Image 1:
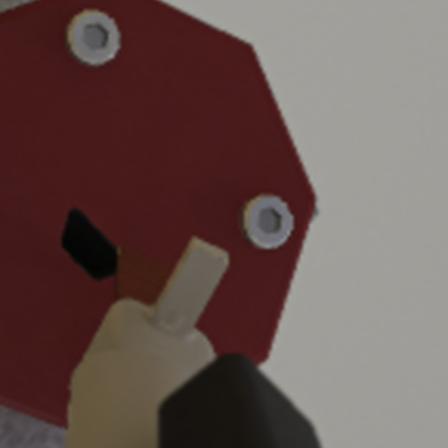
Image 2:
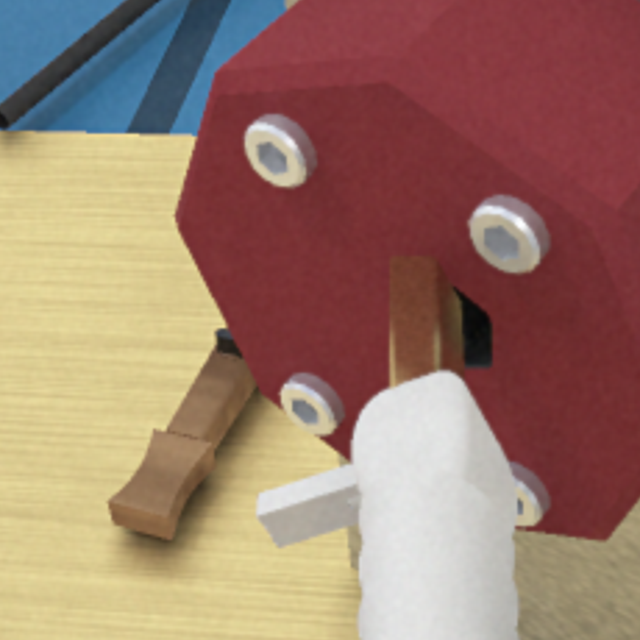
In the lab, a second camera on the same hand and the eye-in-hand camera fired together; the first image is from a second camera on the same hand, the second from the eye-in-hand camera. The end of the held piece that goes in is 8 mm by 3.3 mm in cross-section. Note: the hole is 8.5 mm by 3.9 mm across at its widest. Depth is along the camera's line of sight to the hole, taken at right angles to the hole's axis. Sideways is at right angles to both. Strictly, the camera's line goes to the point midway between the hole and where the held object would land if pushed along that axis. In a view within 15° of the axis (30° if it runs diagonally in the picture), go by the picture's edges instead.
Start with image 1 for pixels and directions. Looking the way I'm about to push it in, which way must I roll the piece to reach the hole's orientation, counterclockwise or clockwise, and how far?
Clockwise, 22°.

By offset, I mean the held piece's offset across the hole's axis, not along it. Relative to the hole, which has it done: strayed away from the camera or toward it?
away

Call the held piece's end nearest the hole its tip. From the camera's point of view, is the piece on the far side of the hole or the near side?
The far side

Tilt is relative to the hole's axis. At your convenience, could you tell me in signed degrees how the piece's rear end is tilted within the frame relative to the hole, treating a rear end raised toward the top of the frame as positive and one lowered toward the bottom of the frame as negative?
-24°

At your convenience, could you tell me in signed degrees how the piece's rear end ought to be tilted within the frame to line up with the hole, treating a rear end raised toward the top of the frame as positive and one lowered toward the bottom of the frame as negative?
+24°

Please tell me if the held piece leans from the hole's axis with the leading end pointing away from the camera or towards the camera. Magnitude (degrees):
away, 25°

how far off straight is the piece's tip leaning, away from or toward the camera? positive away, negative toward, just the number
+25°

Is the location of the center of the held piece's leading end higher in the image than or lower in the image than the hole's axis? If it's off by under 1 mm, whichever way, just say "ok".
lower

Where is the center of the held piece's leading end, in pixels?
(146, 271)

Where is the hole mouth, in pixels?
(90, 248)

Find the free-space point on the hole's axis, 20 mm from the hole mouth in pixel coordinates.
(163, 238)

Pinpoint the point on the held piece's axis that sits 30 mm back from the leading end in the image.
(146, 424)

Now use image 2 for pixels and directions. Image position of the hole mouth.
(468, 333)

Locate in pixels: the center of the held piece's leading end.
(429, 286)

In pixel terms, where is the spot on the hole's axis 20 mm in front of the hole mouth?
(323, 497)

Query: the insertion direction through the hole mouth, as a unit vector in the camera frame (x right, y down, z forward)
[0.58, -0.59, 0.56]

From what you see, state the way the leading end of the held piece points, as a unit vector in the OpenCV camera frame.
[0.03, -0.63, 0.77]

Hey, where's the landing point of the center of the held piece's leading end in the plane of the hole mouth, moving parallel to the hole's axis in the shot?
(443, 270)

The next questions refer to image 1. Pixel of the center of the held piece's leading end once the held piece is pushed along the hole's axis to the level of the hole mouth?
(139, 272)

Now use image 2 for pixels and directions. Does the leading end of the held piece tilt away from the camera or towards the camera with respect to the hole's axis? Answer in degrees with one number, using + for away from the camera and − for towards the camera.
+23
